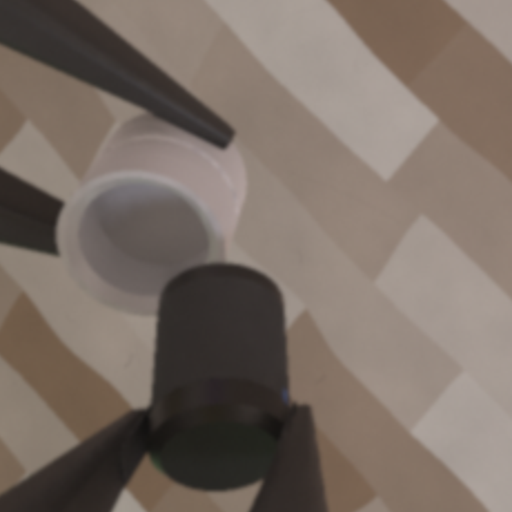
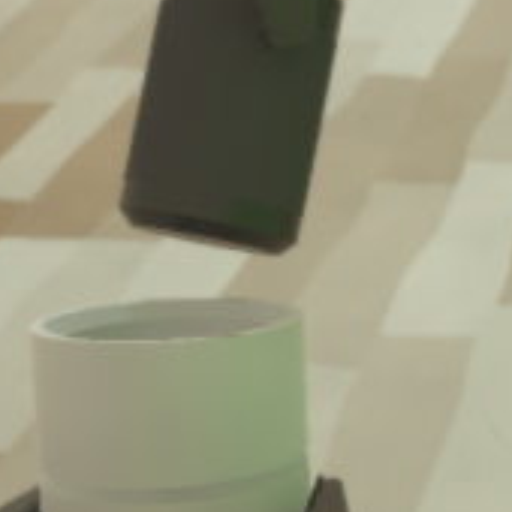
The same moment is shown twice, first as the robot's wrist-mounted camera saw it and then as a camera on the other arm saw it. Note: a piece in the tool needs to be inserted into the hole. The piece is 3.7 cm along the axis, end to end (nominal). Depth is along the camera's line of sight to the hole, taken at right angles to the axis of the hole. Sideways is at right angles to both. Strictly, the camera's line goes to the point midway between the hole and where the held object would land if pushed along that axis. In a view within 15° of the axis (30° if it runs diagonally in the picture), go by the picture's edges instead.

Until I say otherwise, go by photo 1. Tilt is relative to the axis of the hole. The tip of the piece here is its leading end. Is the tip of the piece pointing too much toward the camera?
Yes
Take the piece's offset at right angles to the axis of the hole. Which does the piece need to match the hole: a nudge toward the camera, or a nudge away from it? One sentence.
It needs a nudge toward the camera.
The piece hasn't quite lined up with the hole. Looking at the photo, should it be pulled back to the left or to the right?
It should be pulled back to the left.
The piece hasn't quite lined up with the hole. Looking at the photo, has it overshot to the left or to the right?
It has overshot to the right.
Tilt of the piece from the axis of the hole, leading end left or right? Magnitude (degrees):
Left, 11.7°
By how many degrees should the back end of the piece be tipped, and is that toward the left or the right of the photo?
11.7°, toward the left.
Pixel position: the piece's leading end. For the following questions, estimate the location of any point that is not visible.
[222, 299]
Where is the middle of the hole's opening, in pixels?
[142, 246]
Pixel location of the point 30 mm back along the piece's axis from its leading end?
[221, 425]
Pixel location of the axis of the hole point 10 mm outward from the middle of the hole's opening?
[130, 271]
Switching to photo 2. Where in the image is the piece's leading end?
[206, 241]
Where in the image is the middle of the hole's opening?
[169, 318]
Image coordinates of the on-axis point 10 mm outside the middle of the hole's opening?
[165, 235]
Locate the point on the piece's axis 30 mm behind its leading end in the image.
[250, 21]
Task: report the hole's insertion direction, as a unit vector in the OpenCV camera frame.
[0.01, 0.99, 0.16]
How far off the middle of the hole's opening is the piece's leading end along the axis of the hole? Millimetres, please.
7.3 mm
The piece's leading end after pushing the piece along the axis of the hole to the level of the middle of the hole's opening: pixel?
[208, 295]
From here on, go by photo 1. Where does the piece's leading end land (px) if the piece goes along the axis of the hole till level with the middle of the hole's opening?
[227, 281]
